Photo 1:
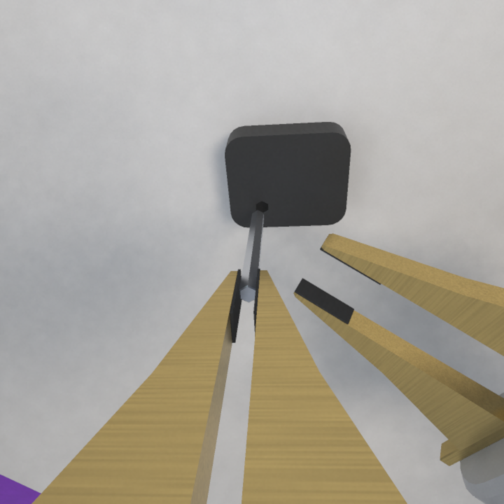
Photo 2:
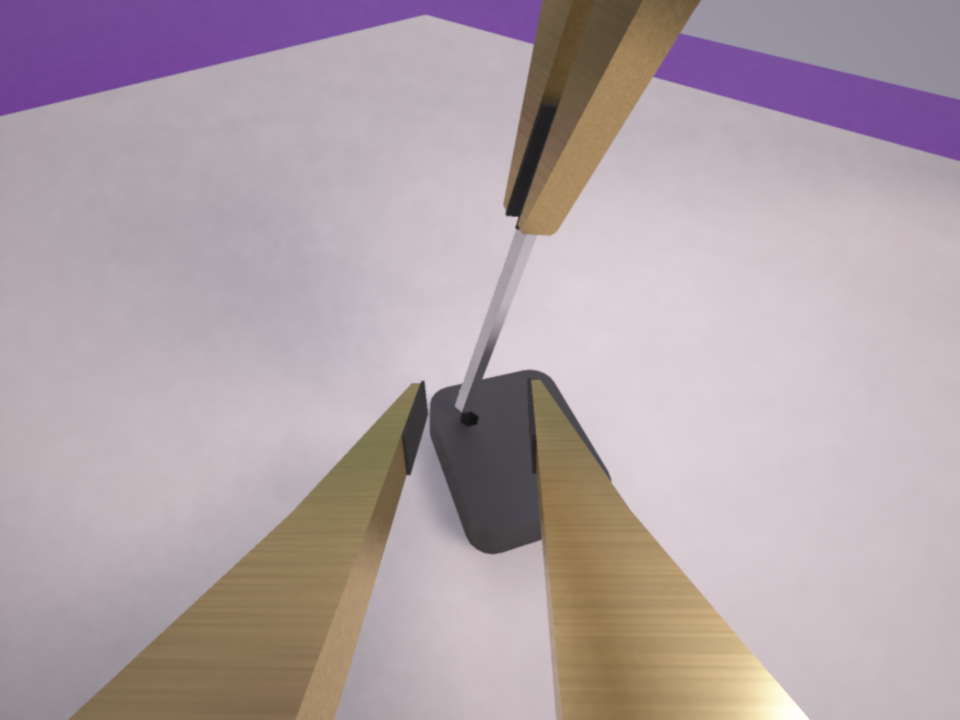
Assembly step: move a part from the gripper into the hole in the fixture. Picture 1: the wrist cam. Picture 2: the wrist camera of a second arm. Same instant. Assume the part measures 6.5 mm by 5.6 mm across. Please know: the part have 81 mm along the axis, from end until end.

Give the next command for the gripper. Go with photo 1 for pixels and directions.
Swing the part's tail end 12 degrees farther from the camera, pivoting on its leading end. Move the part 1.8 mm right and 2.1 mm closer to the camera. Then push it straight in.
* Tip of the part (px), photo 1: (258,215)
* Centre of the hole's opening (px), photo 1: (262,207)
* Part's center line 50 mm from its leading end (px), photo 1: (253,255)
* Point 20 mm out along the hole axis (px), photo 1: (261,227)
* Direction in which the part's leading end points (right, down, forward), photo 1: [0.05, -0.40, 0.92]
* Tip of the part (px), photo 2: (463,406)
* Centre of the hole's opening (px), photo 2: (469,418)
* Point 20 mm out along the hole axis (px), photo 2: (473,380)
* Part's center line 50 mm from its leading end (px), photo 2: (505,289)
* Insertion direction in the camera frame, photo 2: [-0.08, 0.70, 0.71]
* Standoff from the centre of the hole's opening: 5.2 mm
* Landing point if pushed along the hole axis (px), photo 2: (462,415)
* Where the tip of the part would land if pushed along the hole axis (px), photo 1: (258,210)
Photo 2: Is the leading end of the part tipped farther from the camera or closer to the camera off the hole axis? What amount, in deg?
Closer, 5 degrees
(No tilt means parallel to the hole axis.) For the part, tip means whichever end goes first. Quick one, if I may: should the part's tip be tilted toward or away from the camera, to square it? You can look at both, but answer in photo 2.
Away
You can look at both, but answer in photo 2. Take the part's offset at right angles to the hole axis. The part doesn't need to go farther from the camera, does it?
No, it doesn't.
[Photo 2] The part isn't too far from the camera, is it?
Yes, it is.
